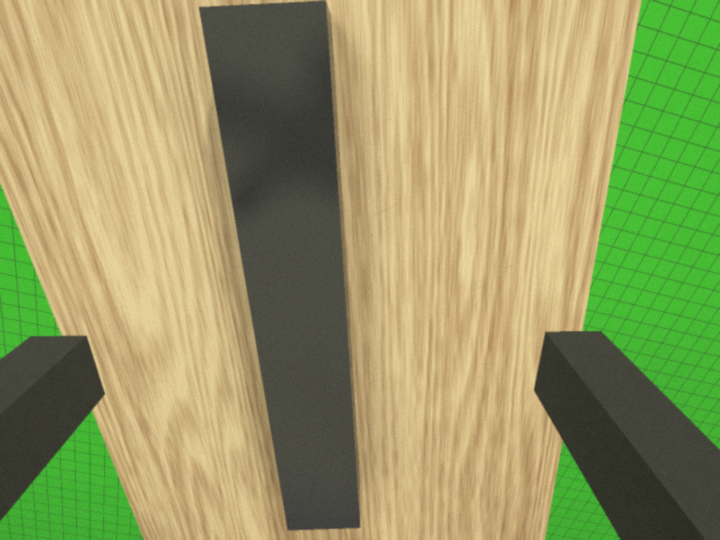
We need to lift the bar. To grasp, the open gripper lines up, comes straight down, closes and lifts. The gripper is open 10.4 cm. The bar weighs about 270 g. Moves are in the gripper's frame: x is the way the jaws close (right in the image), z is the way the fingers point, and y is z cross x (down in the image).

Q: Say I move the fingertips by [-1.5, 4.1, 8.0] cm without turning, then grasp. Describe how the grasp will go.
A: It's held firmly, and lifts cleanly.

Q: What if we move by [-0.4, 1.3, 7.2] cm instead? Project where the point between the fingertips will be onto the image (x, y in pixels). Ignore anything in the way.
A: [324, 281]

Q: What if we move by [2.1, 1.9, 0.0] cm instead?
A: [405, 423]

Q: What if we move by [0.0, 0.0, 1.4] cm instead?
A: [322, 329]
